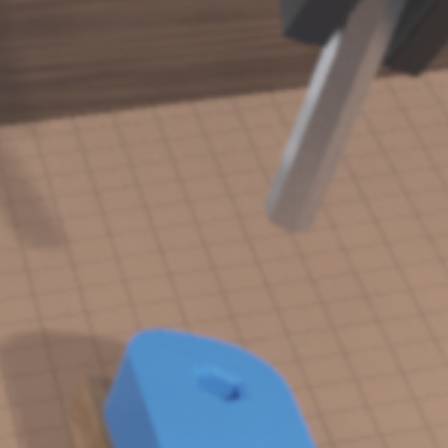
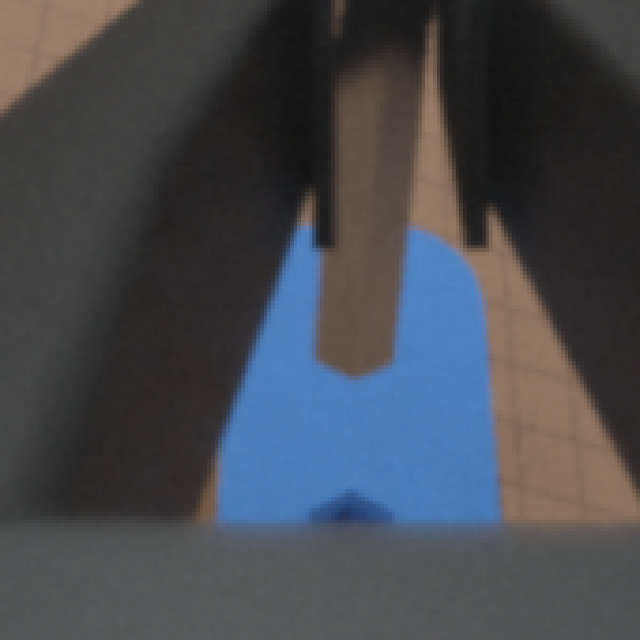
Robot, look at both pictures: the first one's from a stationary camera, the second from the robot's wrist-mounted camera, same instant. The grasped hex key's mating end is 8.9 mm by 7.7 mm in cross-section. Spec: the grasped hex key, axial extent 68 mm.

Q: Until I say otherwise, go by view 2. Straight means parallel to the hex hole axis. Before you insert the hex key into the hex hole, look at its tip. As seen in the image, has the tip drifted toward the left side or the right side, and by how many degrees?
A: The left side, 4 degrees
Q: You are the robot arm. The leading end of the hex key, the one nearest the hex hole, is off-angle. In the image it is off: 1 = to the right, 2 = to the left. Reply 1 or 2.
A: 2
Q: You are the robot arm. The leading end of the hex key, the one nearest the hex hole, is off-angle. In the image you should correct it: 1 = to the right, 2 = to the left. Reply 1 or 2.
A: 1
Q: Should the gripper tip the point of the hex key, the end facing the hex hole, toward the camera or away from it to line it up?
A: Away from it
